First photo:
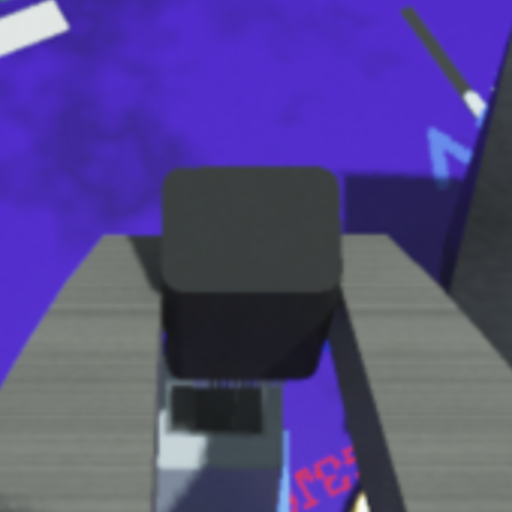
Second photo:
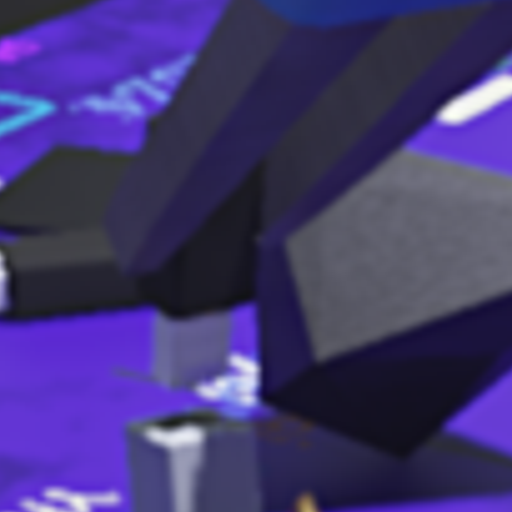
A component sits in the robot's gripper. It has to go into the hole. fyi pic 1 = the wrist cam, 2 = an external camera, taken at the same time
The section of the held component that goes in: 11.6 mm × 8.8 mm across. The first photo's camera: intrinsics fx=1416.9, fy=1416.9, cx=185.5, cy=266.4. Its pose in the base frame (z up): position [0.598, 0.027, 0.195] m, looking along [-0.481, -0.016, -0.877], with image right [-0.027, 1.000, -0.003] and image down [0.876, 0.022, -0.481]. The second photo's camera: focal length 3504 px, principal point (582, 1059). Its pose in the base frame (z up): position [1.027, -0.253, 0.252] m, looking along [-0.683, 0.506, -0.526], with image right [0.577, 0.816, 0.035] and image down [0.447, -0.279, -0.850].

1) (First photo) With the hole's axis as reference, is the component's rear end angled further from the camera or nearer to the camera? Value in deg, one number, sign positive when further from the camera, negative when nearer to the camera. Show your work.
Tip at (238, 362)
30 mm back along its center line: (245, 285)
If it were straight, that would be at (246, 217)
The difference has a component of 61.9 px nearer to the camera
At about 7.44 px/mm, that's 61.9 / 7.44 = 8.3 mm
Its rear end leans asin(8.3 / 30) = 16° that way, so its tip points further from the camera
So: -16
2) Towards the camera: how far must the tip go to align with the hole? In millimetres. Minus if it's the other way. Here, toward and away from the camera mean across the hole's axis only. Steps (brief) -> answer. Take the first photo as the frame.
The first photo: tip at (238, 362), hole at (216, 408)
The second photo: tip at (190, 377), hole at (188, 422)
Let g be the gap along the axis, d the offset away from the first photo's camera, and s the offset to the right in the first photo
s ≈ 2.6 mm
In the first photo it looks 5.9 mm out along the axis: 0.5 g + 0.86 d - 0.01 s = 5.9
In the second photo it looks 7.7 mm out along the axis: 0.96 g + 0.24 d + 0.12 s = 7.7
Solving: g = 7.0 mm, d = 2.8 mm
So: 2.8
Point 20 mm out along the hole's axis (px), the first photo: (219, 323)
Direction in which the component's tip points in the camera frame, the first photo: [0.01, 0.34, 0.94]
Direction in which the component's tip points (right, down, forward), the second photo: [-0.12, 0.77, 0.63]
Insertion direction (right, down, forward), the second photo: [0.04, 0.90, 0.44]
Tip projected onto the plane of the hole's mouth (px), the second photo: (193, 416)
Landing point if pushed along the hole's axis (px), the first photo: (236, 390)
